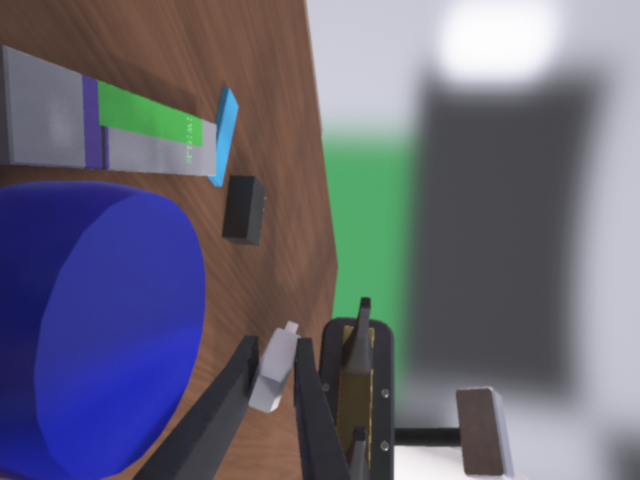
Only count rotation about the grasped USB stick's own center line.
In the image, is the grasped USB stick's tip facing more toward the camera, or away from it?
Away

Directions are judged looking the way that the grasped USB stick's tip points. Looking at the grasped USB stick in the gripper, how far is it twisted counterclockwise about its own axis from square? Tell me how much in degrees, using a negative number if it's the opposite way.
-18

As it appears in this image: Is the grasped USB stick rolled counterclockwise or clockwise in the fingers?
Clockwise
